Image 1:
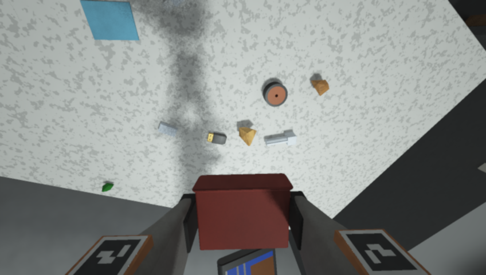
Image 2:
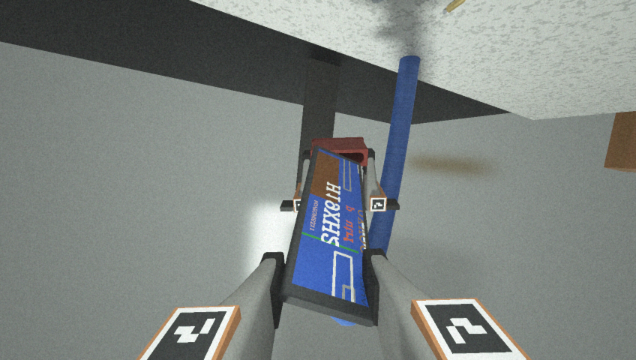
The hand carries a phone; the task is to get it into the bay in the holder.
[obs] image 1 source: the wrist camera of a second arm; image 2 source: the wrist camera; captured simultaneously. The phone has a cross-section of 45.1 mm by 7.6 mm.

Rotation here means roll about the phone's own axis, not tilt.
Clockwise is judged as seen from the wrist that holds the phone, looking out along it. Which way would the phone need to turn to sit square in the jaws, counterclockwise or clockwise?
counterclockwise

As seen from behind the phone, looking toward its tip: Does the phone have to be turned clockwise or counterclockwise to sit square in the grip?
counterclockwise

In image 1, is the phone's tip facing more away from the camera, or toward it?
toward

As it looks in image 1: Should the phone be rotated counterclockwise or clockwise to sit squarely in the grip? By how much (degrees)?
25 deg clockwise
